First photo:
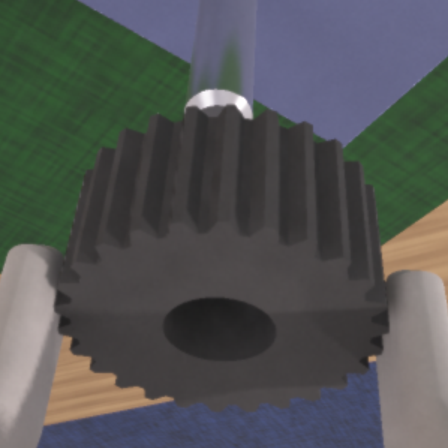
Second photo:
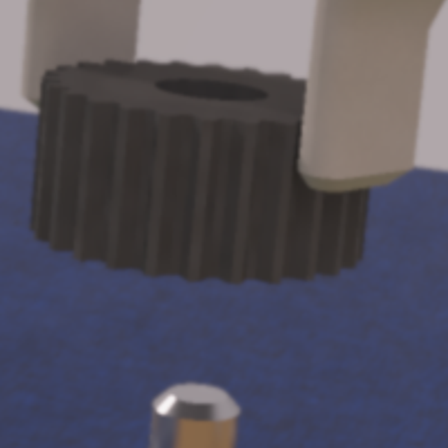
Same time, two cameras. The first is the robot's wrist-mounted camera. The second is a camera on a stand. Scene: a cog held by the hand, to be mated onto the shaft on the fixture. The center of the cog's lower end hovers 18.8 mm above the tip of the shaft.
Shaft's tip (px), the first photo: (217, 123)
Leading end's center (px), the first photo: (226, 216)
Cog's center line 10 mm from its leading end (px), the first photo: (223, 274)
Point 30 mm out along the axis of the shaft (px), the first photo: (204, 281)
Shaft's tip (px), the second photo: (197, 393)
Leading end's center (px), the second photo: (197, 239)
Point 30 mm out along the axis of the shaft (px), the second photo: (220, 152)
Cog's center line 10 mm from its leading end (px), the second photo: (205, 158)
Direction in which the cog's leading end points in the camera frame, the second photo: [-0.11, 0.98, 0.18]
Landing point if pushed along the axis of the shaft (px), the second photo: (183, 388)
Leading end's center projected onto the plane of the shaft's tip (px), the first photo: (232, 123)
